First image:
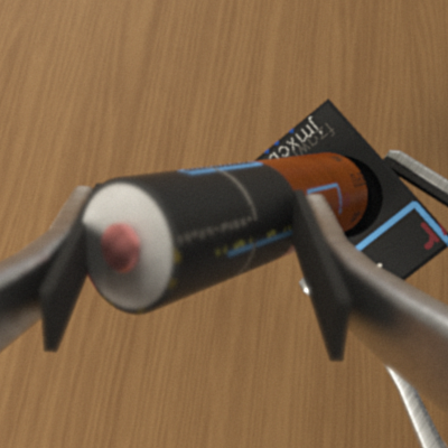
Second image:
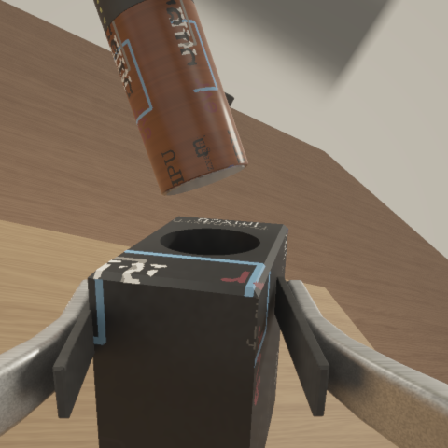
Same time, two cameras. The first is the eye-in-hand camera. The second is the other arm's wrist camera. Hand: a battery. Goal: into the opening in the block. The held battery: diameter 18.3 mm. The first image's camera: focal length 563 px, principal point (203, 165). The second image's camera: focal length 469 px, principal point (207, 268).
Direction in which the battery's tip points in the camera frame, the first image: [0.59, -0.07, 0.80]
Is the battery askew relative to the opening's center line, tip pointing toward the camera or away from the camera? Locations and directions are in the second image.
Toward
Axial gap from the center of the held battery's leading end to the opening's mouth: 12 mm
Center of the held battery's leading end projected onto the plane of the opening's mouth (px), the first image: (328, 195)
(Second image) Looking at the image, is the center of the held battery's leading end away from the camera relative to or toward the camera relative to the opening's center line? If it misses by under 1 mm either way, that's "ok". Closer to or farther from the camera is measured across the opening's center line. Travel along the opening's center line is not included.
Away
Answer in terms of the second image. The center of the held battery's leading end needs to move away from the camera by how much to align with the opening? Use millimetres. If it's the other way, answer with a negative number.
-2
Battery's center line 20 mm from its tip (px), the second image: (172, 84)
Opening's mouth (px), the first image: (339, 196)
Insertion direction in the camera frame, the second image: [-0.02, 0.95, 0.32]
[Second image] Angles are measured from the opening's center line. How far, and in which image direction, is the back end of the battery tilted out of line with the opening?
20° to the left
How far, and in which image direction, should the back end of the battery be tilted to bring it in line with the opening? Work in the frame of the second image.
20° to the right
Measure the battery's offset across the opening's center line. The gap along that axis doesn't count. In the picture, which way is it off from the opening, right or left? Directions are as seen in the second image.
left
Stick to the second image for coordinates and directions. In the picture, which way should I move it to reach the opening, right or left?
right
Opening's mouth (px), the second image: (210, 240)
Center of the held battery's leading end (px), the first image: (328, 193)
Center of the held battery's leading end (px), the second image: (205, 181)
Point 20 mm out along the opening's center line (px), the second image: (212, 138)
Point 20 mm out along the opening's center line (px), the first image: (339, 193)
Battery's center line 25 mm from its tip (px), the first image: (273, 207)
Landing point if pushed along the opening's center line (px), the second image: (204, 237)
